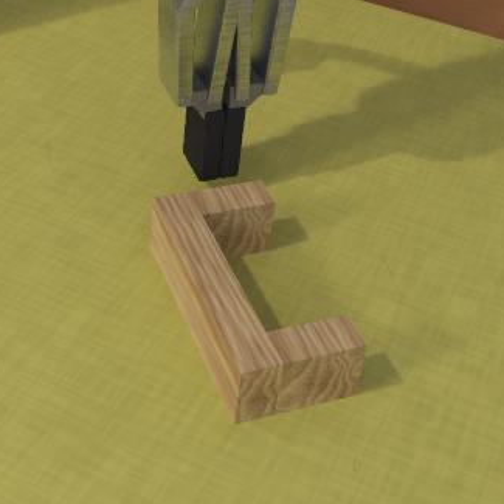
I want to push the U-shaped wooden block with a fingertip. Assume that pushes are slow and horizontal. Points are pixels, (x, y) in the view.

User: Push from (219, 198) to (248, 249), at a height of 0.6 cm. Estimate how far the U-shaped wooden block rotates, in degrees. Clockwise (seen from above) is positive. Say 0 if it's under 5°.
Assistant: 7
